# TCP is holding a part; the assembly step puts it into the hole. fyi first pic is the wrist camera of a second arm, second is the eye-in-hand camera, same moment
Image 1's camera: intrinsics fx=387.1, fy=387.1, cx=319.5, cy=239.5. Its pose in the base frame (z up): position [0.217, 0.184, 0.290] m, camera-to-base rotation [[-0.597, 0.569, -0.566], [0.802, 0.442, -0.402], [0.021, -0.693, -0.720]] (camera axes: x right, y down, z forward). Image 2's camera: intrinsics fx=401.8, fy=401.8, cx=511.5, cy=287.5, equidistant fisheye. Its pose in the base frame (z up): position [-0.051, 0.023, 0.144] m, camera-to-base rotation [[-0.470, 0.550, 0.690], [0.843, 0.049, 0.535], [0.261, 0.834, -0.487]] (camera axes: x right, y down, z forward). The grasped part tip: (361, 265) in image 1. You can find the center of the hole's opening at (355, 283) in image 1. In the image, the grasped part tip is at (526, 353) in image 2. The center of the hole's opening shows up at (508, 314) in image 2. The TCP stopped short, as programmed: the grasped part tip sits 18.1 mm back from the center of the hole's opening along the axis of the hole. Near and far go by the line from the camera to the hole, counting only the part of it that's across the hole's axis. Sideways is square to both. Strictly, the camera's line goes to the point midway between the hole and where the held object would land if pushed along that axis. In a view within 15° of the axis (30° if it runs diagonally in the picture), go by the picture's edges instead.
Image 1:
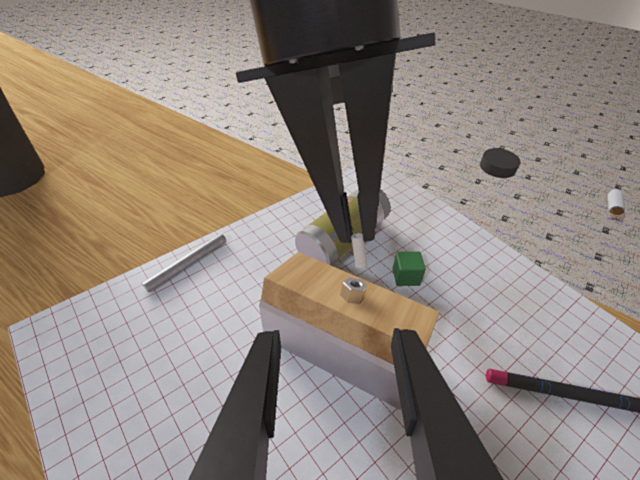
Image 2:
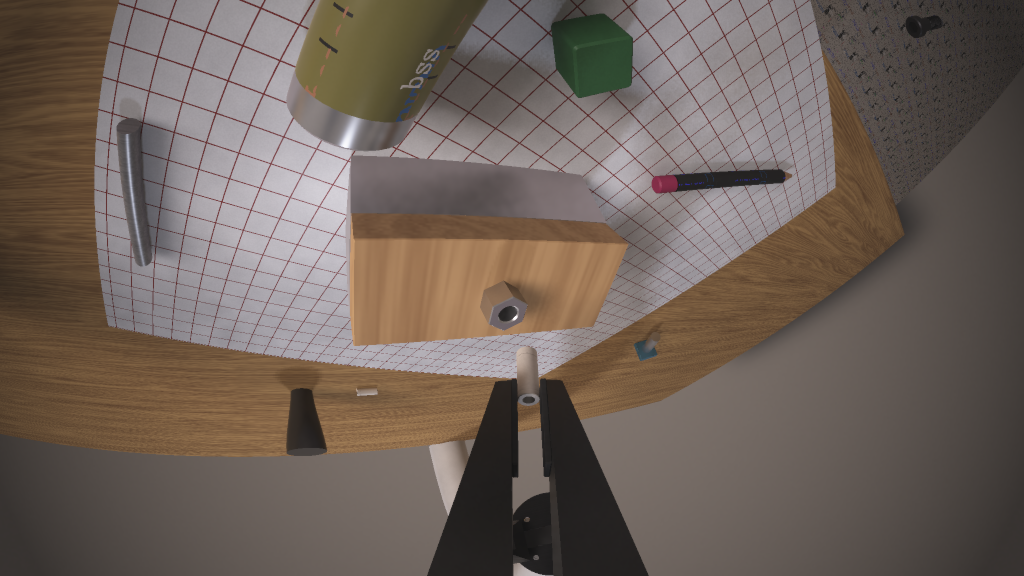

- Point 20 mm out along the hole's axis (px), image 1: (362, 259)
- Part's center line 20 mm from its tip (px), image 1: (357, 237)
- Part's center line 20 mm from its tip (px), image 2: (528, 396)
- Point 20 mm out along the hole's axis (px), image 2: (528, 349)
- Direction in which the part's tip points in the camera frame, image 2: [-0.01, -0.64, 0.77]
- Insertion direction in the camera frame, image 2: [-0.37, -0.58, 0.73]
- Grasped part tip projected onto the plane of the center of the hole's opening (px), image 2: (509, 322)
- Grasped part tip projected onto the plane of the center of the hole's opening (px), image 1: (355, 287)
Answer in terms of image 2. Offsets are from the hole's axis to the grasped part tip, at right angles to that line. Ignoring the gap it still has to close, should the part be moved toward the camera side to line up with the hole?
Yes
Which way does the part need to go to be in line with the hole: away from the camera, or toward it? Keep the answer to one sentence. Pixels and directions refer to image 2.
It needs to go toward the camera.
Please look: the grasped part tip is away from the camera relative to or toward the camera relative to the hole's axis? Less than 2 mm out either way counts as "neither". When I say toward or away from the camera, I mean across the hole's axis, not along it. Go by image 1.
Toward
